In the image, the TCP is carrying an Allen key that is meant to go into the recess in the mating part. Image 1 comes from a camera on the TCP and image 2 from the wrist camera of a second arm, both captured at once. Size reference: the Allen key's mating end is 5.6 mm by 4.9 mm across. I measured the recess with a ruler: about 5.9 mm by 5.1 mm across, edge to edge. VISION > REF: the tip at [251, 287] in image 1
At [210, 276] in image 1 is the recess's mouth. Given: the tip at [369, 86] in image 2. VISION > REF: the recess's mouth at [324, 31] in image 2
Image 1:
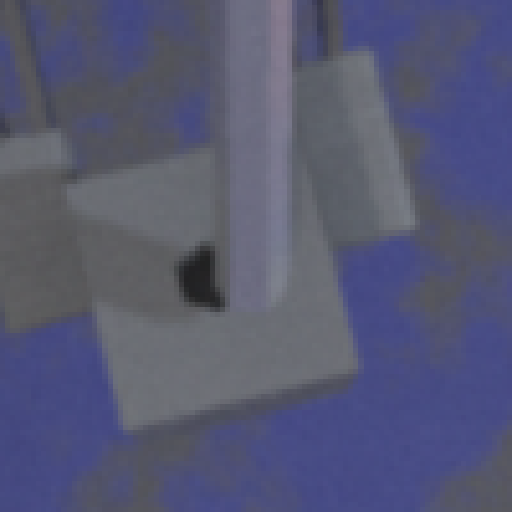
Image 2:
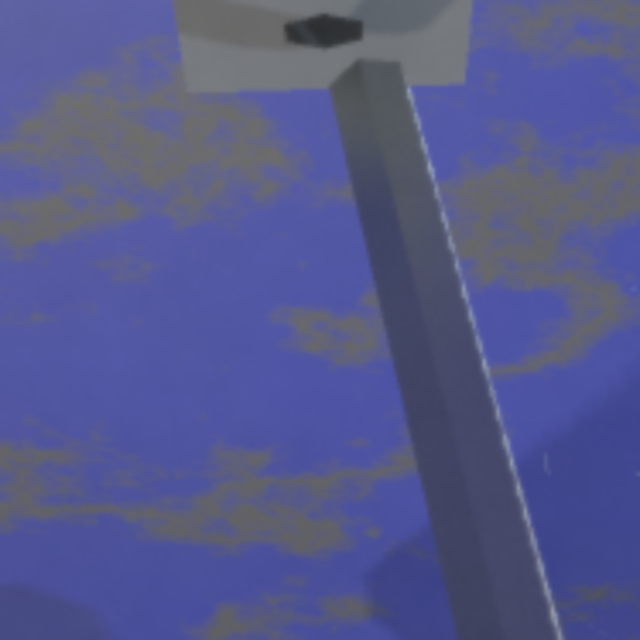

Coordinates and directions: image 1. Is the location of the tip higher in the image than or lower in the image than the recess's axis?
lower
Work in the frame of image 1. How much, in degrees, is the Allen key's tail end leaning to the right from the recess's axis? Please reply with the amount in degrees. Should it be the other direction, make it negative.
0
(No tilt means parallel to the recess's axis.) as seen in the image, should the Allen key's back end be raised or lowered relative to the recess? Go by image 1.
it should be lowered.
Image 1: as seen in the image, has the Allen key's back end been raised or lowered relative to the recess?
it's been raised.
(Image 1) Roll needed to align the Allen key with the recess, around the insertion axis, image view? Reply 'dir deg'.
cw 13
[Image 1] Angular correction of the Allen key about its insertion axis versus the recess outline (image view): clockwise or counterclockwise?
clockwise
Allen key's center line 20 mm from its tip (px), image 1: [250, 127]
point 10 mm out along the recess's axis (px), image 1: [207, 262]
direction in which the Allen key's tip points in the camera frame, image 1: [0.00, 0.66, 0.76]
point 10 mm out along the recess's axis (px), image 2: [329, 178]
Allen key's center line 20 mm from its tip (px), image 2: [425, 307]
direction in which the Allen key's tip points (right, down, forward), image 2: [-0.15, -0.50, 0.85]
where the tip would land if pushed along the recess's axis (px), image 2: [367, 42]
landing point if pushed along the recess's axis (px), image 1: [251, 291]
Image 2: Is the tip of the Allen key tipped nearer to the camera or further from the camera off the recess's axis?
further
